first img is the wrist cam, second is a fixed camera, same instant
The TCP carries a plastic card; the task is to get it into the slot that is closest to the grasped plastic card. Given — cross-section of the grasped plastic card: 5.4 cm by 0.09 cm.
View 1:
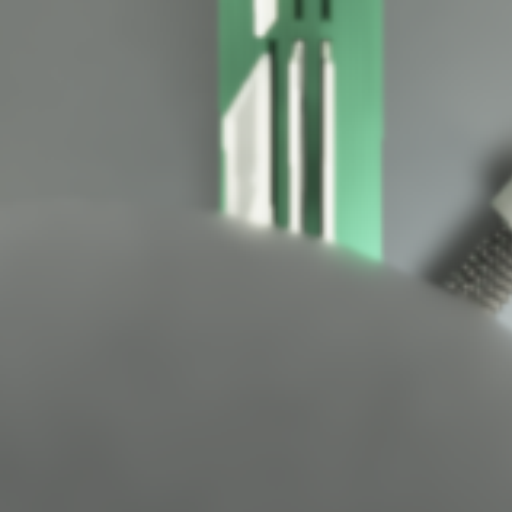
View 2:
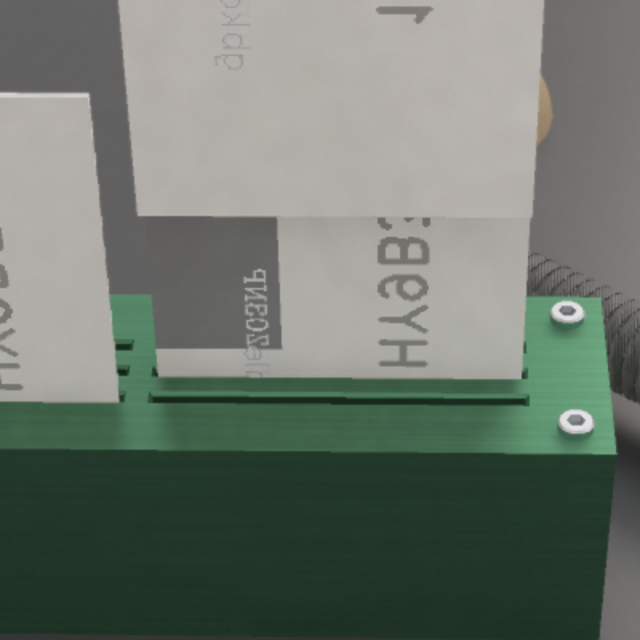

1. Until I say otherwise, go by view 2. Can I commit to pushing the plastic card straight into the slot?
Yes. It's lined up and straight, so push it straight in.
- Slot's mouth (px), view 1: (272, 160)
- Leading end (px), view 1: (267, 190)
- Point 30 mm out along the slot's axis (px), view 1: (266, 188)
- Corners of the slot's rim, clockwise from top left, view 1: (267, 43), (275, 43), (277, 275), (269, 275)
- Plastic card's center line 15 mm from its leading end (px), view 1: (263, 207)
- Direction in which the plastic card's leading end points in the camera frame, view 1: [0.00, -0.12, 0.99]
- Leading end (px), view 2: (334, 215)
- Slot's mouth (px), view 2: (338, 398)
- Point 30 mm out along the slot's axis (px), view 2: (335, 230)
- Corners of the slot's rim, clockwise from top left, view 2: (156, 393), (521, 396), (522, 403), (154, 400)
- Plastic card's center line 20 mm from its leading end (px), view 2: (332, 90)
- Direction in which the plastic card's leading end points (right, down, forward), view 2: [0.02, 0.75, 0.66]
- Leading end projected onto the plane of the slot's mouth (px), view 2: (337, 397)
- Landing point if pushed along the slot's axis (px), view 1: (273, 160)
